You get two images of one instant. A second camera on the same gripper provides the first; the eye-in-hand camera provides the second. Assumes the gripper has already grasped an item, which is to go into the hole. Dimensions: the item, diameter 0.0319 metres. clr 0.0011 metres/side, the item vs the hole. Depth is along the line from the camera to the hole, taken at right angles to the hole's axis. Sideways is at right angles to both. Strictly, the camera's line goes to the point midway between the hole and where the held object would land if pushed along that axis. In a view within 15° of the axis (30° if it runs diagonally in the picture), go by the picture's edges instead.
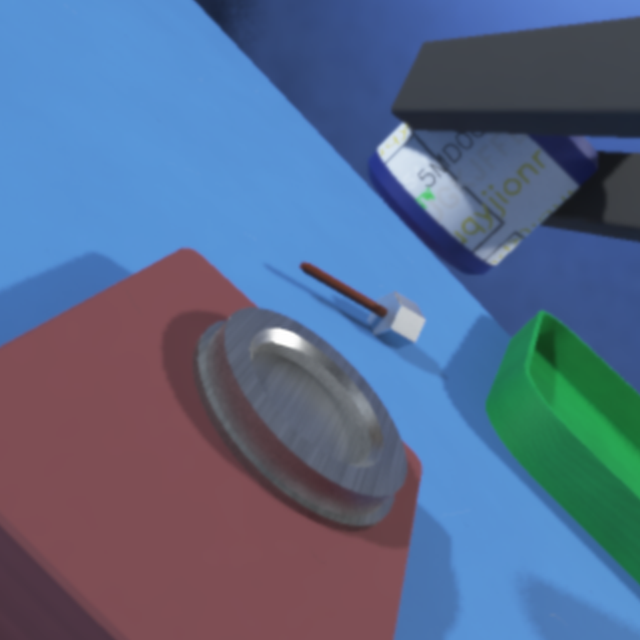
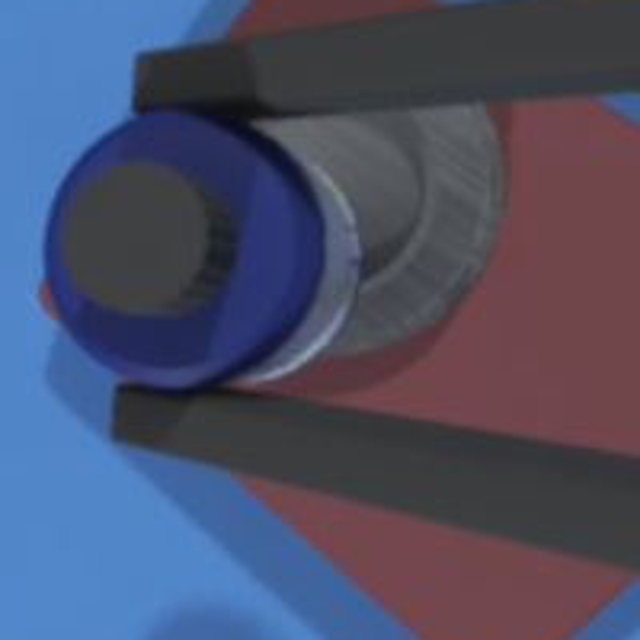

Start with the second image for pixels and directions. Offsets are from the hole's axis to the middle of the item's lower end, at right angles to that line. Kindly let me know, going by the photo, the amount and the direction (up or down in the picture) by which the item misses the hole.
Down, 12.5 mm
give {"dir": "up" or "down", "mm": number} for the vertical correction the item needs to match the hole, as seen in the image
{"dir": "up", "mm": 12.5}
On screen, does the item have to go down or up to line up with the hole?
Up
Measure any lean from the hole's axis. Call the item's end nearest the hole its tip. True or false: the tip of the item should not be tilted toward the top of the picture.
False
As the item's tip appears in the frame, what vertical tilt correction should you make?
Tip tilted up
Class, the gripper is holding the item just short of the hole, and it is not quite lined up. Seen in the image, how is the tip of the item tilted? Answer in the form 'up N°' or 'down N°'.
down 3°
